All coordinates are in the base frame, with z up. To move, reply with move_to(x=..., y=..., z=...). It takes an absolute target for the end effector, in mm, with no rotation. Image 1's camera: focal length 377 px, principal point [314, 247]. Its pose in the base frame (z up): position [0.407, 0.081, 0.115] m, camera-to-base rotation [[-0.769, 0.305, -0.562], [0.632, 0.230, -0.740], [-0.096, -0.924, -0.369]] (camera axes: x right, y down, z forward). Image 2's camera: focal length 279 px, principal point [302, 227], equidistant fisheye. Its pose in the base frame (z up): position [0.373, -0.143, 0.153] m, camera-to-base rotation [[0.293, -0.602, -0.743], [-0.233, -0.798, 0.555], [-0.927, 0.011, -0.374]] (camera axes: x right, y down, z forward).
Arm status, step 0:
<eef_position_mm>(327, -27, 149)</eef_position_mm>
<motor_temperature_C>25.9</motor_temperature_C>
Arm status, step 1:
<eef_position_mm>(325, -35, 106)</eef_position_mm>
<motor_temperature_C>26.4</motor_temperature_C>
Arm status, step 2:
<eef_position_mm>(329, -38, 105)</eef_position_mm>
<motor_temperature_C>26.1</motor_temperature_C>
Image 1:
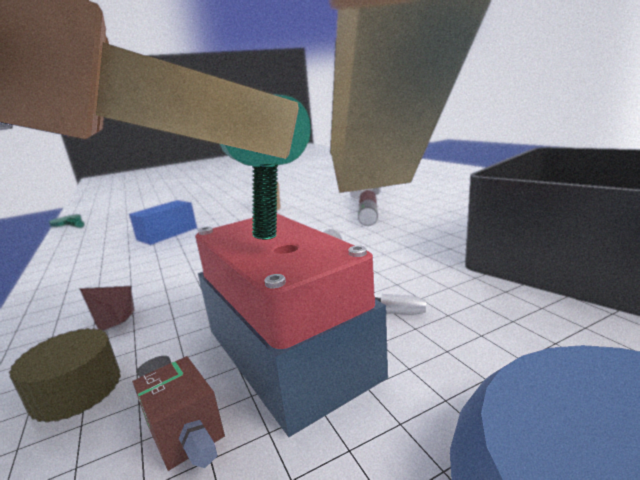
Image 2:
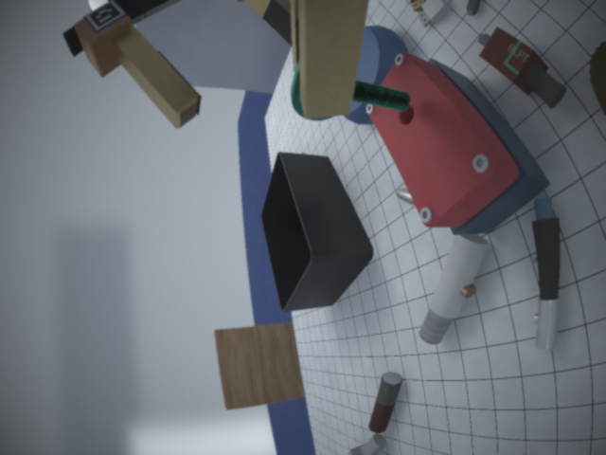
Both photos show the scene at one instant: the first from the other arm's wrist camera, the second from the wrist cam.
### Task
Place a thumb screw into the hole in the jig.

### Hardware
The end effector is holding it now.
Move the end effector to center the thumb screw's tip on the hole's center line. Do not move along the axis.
move_to(x=322, y=-35, z=105)
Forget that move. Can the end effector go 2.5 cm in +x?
move_to(x=354, y=-38, z=105)
